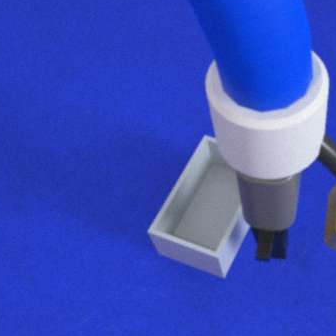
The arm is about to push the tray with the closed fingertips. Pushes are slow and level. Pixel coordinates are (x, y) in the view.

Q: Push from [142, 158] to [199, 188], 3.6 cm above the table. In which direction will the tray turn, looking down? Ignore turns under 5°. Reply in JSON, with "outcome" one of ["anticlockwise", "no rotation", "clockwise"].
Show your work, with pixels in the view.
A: In the view, it goes mostly right.
The center of mass is at [215, 207]. Projected to the push's height, it's at [212, 196].
The push's line passes through the center of mass.
Pushing right, through the center of mass, slides it with almost no turn.
Answer: {"outcome": "no rotation"}
